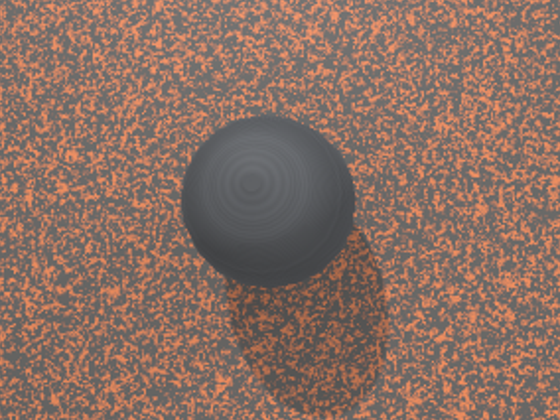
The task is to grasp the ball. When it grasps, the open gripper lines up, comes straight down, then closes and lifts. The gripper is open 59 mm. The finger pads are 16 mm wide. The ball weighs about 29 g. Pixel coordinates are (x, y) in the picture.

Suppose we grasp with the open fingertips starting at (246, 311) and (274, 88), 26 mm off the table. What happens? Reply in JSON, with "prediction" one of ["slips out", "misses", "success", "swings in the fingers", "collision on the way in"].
{"prediction": "success"}
